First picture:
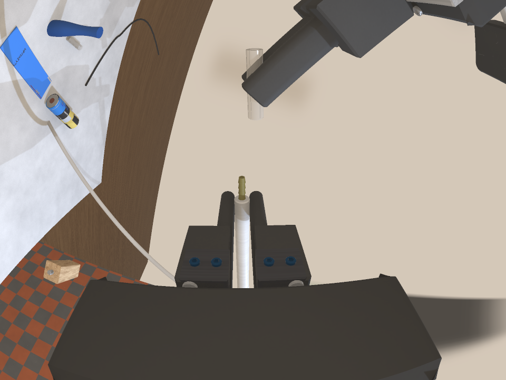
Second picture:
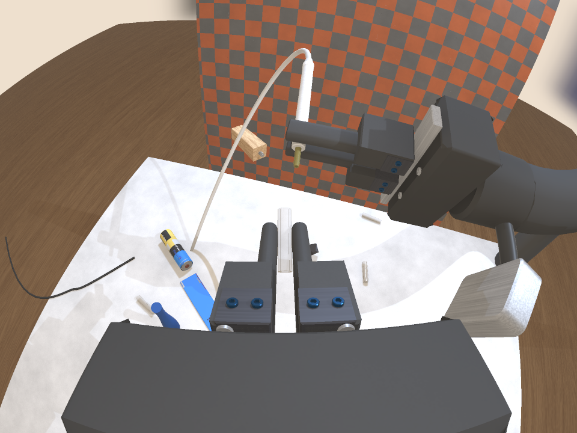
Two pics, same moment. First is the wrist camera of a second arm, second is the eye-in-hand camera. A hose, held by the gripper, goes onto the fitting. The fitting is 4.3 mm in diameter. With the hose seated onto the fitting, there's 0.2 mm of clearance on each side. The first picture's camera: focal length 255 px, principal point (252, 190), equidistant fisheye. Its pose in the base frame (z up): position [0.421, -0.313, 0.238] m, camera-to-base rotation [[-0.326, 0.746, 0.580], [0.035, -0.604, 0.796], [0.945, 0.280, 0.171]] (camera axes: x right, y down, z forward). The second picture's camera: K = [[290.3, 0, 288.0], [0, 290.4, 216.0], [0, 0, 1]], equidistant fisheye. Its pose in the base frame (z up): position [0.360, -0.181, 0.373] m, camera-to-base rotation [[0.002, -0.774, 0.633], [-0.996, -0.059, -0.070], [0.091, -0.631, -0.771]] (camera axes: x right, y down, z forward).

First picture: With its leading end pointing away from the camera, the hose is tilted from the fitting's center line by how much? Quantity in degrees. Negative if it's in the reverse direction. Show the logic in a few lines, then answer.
If it were straight, the hose would be seen about 74° from end-on
It's seen about 67° from end-on
Its tail end leans 74 - 67 = 7° towards the camera, so its leading end points away from the camera
Final answer: 7

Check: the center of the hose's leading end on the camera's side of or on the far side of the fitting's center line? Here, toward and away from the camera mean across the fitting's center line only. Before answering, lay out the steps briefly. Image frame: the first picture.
The first picture: leading end at (255, 117), fitting at (241, 177)
The second picture: leading end at (284, 209), fitting at (296, 166)
Let g be the gap along the axis, d the offset away from the first picture's camera, and s the offset to the right in the first picture
s ≈ 7.0 mm
In the first picture it looks 30.4 mm out along the axis: 0.87 g + 0.49 d - 0.01 s = 30.4
In the second picture it looks -3.6 mm across the axis (right is positive): -1.0 d = -3.6
Solving: g = 33.0 mm, d = 3.6 mm
Final answer: far side

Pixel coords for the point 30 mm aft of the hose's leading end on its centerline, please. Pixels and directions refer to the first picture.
(254, 59)

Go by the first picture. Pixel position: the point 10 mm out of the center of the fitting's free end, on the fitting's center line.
(241, 160)

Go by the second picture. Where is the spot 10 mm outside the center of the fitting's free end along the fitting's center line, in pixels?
(294, 180)

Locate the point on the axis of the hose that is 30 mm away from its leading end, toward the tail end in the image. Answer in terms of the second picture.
(284, 262)

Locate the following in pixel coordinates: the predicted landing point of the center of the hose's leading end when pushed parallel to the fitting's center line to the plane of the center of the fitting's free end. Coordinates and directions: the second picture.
(291, 159)

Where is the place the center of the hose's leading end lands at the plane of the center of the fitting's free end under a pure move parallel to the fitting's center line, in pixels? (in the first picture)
(254, 174)

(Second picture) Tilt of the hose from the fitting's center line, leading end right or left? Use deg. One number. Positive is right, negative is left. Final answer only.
-7

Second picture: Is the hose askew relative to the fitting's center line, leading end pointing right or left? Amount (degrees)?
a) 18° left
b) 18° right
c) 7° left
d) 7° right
c

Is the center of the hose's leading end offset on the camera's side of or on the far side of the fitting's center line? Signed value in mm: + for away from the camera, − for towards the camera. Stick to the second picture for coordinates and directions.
-7.0

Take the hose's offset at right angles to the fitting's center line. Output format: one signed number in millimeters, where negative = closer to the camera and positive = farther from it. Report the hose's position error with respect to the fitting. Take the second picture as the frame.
-7.0
